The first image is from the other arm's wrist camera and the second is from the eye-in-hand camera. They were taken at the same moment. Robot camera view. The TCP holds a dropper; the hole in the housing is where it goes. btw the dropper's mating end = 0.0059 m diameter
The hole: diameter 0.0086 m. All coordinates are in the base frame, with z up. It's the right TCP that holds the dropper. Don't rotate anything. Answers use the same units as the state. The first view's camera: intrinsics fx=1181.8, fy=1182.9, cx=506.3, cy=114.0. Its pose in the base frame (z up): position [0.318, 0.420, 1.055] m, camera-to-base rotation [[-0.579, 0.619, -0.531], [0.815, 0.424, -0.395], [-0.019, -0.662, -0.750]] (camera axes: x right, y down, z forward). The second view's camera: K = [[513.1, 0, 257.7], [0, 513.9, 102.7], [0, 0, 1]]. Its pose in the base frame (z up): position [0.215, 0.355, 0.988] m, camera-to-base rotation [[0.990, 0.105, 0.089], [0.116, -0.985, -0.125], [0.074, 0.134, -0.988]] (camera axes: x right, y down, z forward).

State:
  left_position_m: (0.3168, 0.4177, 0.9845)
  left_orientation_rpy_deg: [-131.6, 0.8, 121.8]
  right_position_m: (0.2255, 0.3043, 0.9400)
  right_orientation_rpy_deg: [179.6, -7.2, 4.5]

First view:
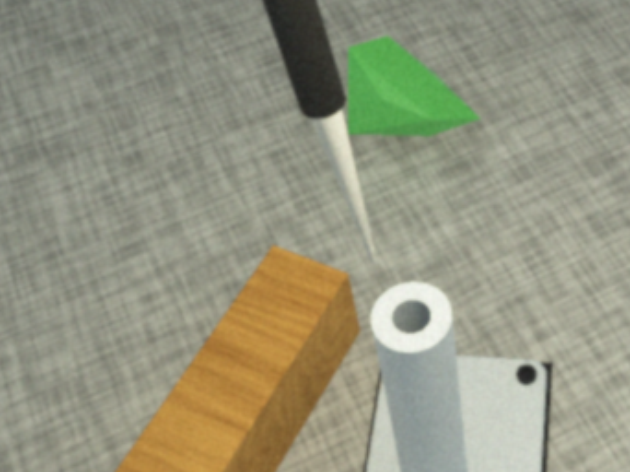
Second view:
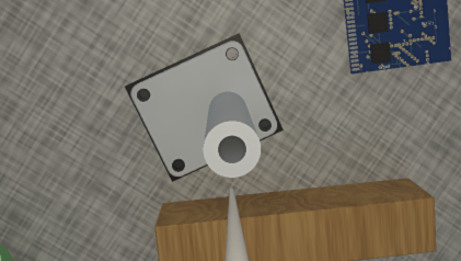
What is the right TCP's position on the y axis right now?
0.3043
